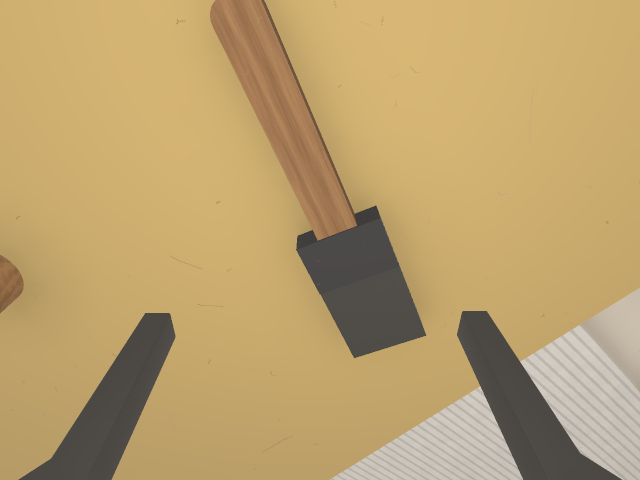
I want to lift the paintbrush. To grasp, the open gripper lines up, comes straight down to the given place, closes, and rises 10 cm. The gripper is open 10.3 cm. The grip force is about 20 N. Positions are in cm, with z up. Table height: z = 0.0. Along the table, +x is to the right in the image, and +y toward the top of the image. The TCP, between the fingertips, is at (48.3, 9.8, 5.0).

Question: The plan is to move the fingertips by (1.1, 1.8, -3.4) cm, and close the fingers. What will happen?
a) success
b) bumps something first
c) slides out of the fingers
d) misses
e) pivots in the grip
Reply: d
